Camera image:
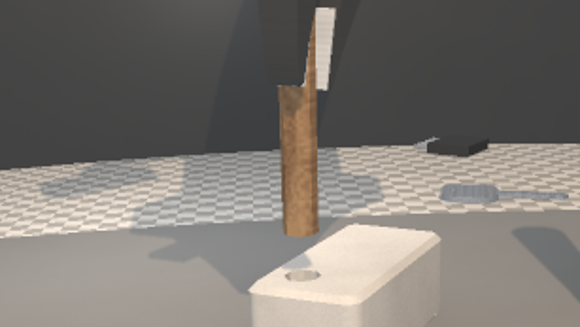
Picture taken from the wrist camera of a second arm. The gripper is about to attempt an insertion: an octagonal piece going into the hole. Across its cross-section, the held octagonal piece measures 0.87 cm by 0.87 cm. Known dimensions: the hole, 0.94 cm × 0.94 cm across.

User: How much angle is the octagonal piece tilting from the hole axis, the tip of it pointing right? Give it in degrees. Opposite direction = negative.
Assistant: 0

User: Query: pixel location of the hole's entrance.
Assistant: [302, 275]

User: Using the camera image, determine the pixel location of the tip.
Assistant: [300, 232]

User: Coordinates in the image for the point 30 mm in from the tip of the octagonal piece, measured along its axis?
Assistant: [298, 119]

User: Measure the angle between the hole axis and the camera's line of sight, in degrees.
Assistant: 72°

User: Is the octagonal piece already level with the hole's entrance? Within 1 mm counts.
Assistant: no

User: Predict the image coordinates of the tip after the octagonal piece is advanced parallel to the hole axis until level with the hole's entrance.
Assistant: [302, 275]
